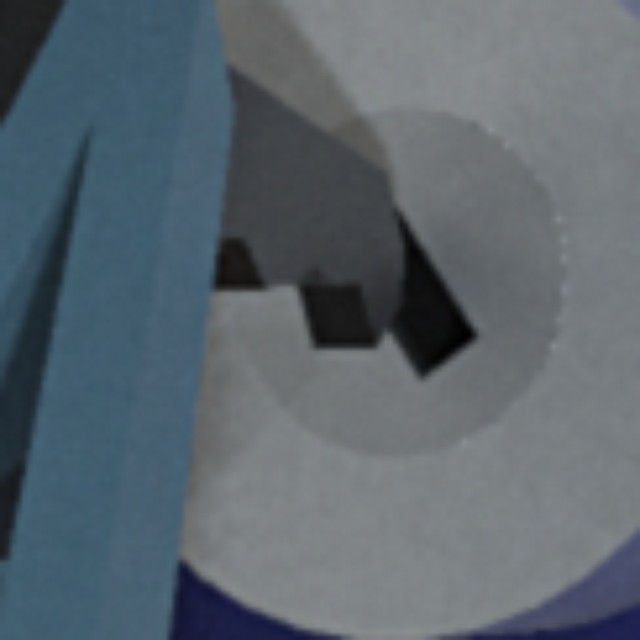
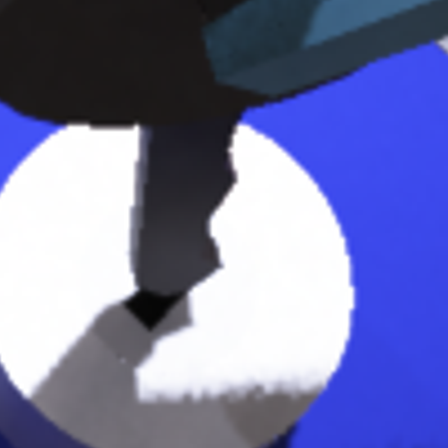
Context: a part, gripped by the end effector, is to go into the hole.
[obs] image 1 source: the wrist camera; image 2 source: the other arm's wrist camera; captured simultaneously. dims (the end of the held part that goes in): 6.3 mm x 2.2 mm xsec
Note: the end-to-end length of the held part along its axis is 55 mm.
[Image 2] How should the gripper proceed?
Tilt the part's back end 8° to the right and 7° toward the bottom of the picture, pivoting on its leading end. Turn it 35° anticlockwise, as seen from its back end. Then push it straight in.
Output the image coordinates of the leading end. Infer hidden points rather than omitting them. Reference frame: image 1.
[371, 276]
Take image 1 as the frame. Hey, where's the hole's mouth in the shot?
[401, 281]
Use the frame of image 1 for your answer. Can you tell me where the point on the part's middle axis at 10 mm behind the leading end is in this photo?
[298, 232]
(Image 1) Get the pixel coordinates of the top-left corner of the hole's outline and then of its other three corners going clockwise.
[323, 225], [382, 181], [480, 337], [421, 381]
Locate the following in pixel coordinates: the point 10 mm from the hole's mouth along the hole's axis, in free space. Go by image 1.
[284, 269]
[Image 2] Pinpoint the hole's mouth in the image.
[169, 284]
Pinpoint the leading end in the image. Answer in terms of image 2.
[175, 277]
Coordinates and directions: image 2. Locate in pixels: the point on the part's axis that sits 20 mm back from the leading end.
[191, 156]
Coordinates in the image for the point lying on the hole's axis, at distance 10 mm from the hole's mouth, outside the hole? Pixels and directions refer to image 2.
[197, 246]
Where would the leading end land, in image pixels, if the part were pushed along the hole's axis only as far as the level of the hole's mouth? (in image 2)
[168, 286]
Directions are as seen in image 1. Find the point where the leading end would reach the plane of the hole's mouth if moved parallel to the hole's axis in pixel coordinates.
[398, 279]
